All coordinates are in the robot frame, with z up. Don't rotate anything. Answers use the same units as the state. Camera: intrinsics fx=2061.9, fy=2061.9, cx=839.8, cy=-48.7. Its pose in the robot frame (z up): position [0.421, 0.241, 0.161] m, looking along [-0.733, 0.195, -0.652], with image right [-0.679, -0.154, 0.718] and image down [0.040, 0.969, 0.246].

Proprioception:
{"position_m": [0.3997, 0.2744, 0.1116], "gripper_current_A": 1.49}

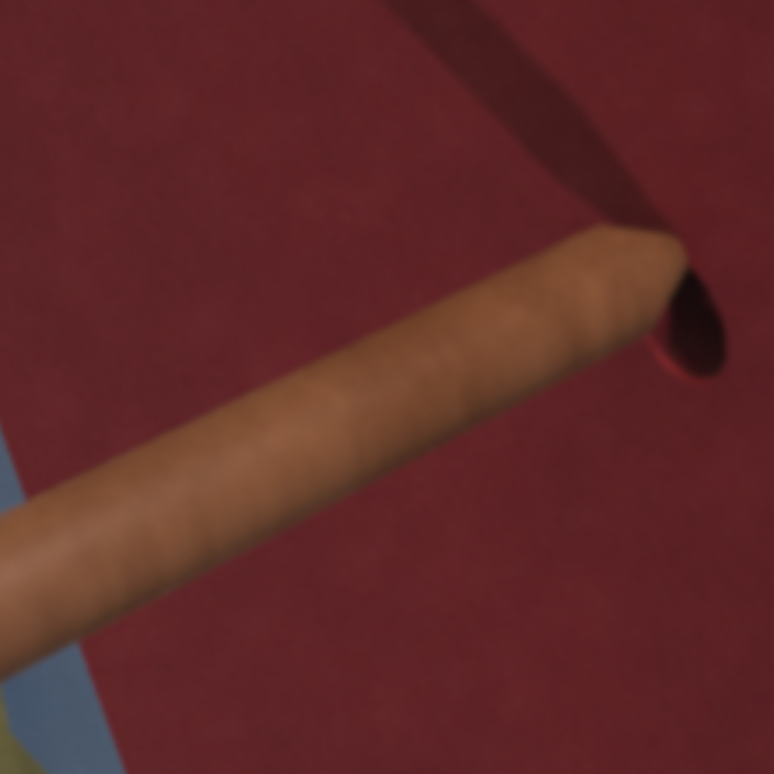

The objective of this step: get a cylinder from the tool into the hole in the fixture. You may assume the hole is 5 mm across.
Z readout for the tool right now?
0.1116 m
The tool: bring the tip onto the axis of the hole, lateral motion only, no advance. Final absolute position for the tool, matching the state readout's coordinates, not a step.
[0.3990, 0.2771, 0.1115]
